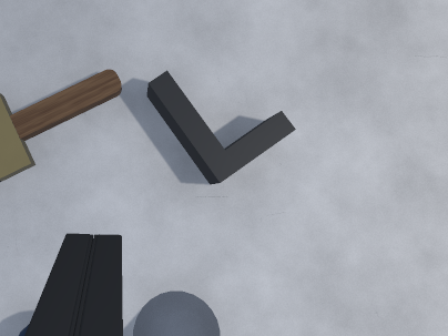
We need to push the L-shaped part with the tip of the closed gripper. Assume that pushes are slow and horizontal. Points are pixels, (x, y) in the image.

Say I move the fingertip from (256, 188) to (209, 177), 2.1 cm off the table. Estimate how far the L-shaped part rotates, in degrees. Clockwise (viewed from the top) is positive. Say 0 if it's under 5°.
19
